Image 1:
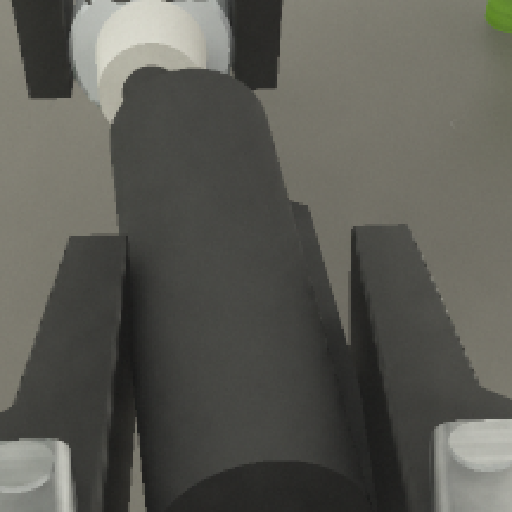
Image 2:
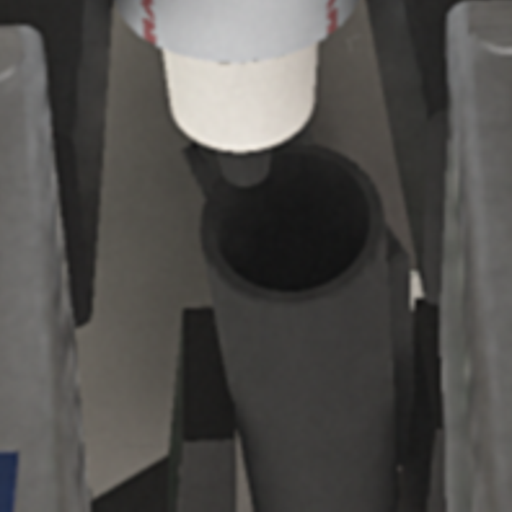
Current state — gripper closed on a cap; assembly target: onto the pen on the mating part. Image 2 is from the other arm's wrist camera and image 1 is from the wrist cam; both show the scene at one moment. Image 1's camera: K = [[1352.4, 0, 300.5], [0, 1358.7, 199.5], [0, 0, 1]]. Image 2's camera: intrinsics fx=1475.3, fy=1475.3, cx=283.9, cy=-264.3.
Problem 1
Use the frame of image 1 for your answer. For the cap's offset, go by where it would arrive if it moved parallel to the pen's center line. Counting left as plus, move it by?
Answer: 4.0 mm

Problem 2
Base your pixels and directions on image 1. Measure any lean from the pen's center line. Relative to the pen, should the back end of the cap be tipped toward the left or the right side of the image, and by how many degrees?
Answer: Toward the left side, 4.1 degrees

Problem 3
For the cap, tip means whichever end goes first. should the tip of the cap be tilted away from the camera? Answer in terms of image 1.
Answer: yes

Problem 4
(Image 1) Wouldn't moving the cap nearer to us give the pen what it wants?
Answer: No

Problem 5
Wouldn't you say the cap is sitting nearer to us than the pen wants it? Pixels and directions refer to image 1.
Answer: Yes
